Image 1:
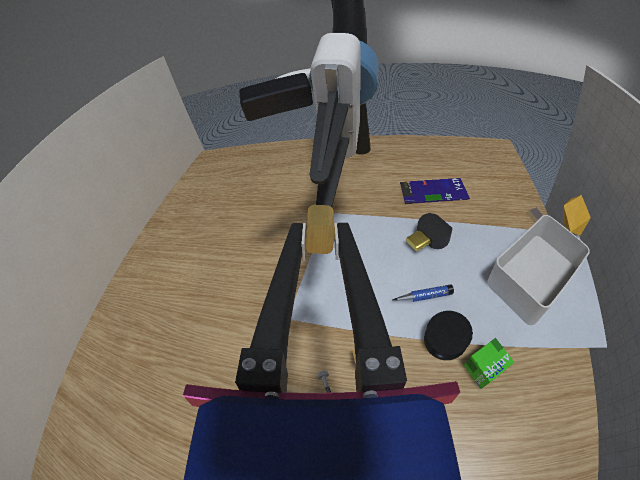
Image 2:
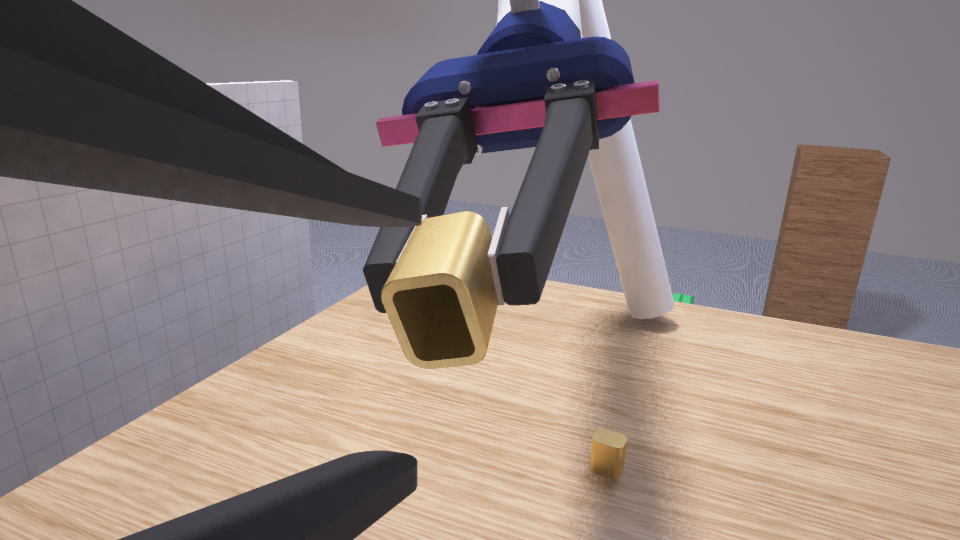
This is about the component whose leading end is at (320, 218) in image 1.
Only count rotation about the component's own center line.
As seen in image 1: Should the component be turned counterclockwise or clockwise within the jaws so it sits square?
Counterclockwise
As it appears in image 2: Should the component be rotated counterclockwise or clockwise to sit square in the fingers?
Clockwise
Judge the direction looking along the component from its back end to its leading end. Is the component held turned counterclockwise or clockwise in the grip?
Clockwise
